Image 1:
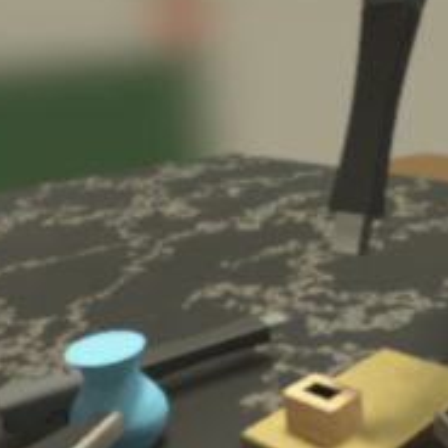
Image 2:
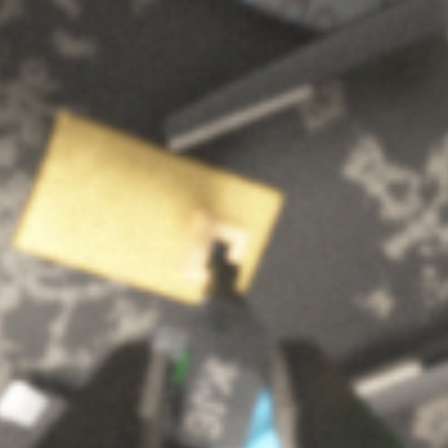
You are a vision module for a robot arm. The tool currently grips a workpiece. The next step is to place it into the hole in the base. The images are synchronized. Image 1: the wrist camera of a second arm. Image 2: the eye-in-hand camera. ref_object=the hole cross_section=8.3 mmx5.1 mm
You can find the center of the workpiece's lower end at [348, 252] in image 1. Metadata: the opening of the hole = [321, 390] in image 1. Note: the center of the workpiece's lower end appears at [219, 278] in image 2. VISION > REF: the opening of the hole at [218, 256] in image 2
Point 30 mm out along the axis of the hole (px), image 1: [314, 266]
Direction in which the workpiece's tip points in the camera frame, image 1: [-0.16, 0.97, 0.16]
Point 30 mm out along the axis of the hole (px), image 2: [264, 295]
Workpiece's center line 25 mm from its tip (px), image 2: [219, 303]
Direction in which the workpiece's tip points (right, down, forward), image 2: [0.00, -0.11, 0.99]
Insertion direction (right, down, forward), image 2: [-0.32, -0.23, 0.92]
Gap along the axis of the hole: 30.3 mm
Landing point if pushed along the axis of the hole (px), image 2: [177, 240]
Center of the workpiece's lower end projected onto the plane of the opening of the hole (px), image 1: [353, 373]
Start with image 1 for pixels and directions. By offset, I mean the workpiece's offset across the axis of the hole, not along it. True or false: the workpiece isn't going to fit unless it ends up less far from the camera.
True
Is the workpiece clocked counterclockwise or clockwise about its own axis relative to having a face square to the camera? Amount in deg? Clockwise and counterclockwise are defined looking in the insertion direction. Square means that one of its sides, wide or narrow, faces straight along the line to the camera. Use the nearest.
Unclear from this view: somewhere between 44° clockwise and 9° clockwise. I'd look again from closer, or from another side.
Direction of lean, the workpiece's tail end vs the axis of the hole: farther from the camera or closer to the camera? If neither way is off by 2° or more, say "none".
Farther
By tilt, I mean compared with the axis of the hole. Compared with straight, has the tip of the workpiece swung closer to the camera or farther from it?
closer
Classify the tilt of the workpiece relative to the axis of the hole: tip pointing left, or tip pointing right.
Left
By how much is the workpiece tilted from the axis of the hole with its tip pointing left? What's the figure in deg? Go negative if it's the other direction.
13
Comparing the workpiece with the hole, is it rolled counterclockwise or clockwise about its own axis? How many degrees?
Hard to tell from this view: somewhere between 13° clockwise and 21° counterclockwise. A closer look or another angle would help.
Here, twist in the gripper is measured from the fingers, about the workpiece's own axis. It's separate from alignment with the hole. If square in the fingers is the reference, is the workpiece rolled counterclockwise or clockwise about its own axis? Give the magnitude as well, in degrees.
Hard to tell from this view: somewhere between 42° clockwise and 8° clockwise. A closer look or another angle would help.
